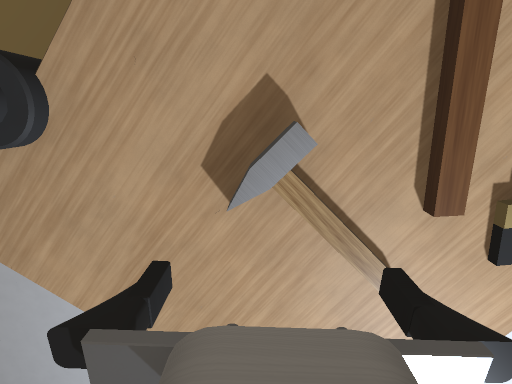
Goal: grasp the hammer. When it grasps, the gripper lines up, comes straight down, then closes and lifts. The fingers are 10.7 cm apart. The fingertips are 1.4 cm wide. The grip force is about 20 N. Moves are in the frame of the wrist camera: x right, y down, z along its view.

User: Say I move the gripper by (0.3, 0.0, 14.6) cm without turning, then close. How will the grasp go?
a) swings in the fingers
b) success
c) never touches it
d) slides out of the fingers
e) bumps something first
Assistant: e

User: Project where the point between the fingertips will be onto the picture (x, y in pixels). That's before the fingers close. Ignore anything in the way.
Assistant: (268, 232)

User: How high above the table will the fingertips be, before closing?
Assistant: 0.7 cm

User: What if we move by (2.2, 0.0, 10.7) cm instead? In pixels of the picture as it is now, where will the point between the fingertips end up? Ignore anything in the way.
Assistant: (290, 239)

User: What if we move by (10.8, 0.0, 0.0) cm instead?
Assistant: (486, 277)

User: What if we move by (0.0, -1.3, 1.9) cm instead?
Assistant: (273, 245)

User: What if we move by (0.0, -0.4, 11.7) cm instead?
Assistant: (266, 233)

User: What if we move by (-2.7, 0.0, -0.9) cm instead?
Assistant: (220, 284)

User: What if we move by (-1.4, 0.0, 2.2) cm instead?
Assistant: (250, 265)

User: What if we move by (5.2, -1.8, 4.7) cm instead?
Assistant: (345, 229)

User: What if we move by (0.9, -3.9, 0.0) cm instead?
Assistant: (292, 202)
